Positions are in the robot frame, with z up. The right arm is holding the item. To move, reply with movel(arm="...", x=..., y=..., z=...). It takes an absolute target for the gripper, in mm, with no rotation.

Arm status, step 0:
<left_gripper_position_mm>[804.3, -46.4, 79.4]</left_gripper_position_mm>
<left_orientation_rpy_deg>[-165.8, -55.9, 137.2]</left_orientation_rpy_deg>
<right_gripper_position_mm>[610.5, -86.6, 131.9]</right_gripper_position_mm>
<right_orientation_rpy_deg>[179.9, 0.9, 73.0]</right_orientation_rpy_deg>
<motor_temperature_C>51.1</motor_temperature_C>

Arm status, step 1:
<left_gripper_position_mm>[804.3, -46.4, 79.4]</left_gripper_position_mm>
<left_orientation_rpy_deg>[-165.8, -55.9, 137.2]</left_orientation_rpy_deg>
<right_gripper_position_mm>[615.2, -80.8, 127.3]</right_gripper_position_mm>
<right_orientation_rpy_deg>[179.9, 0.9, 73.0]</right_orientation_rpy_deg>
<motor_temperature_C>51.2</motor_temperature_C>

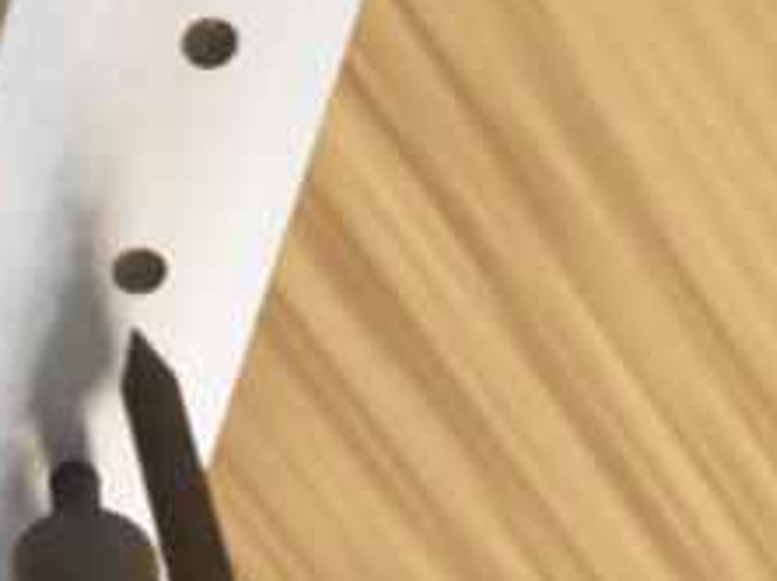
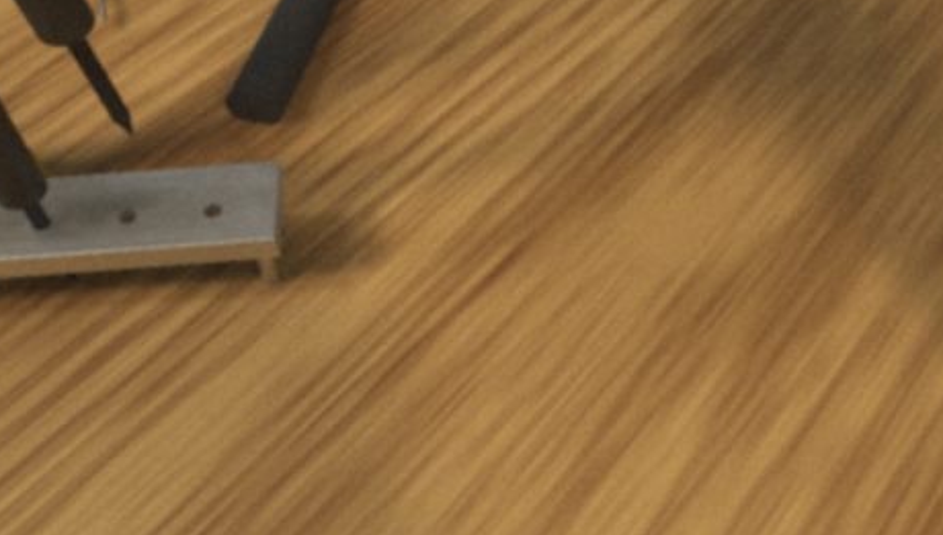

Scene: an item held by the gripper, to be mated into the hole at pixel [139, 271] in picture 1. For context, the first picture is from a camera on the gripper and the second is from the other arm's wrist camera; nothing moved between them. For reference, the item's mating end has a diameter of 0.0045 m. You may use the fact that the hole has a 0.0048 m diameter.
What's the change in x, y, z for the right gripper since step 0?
[4.7, 5.8, -4.6]
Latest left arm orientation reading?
[-165.8, -55.9, 137.2]
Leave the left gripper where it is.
movel(arm="left", x=804.3, y=-46.4, z=79.4)
